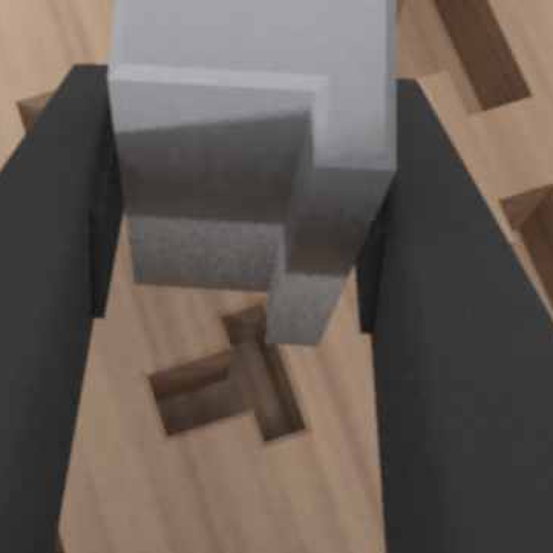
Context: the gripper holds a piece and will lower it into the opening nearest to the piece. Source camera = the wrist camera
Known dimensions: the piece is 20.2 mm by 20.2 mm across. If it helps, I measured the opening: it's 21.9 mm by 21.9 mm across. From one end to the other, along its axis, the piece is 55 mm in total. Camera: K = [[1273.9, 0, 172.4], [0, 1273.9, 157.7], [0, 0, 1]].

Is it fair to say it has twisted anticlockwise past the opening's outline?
No
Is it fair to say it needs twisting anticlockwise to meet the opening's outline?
Yes
